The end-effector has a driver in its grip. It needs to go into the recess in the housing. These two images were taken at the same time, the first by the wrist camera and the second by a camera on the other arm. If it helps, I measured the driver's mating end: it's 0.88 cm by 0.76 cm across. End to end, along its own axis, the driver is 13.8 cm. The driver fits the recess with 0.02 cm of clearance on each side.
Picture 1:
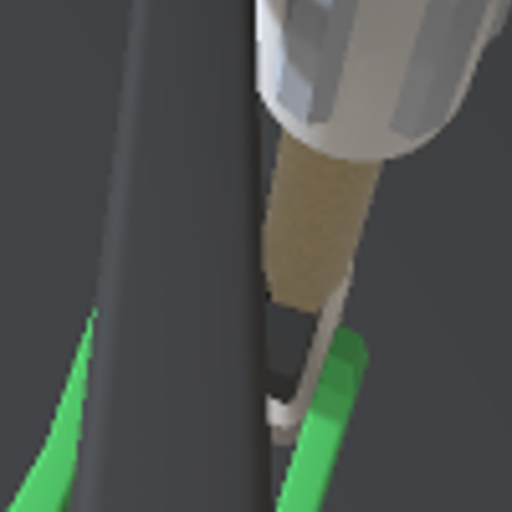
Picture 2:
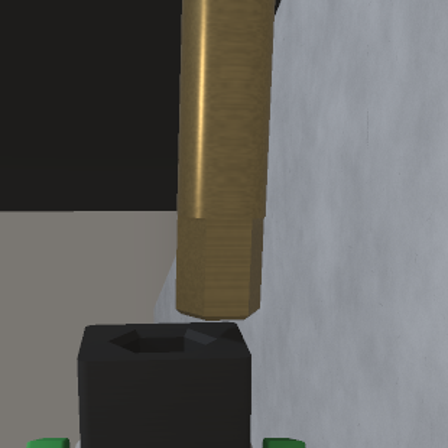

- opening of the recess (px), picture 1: x=244, y=259
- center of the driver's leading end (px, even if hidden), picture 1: x=303, y=264
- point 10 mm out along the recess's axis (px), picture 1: x=245, y=230
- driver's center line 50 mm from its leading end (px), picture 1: x=344, y=94
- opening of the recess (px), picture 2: x=162, y=340
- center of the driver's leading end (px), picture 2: x=217, y=313
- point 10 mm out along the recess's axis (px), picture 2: x=160, y=241
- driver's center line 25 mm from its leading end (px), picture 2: x=226, y=58
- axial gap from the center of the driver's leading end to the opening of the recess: 2.4 mm
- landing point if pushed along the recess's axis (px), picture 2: x=217, y=335
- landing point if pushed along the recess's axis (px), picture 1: x=302, y=270
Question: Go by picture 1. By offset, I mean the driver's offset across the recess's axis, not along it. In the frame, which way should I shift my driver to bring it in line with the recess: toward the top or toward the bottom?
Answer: top
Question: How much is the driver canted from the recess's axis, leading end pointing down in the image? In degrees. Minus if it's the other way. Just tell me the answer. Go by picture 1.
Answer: 0
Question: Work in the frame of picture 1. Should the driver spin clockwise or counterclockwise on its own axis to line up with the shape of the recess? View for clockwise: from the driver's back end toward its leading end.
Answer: clockwise
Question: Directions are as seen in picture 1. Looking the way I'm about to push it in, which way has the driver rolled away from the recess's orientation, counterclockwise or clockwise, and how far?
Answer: Counterclockwise, 7°.
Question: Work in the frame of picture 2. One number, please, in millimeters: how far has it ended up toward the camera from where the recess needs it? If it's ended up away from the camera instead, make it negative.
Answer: -1.5 mm
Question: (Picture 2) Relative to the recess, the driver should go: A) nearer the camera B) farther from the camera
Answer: A
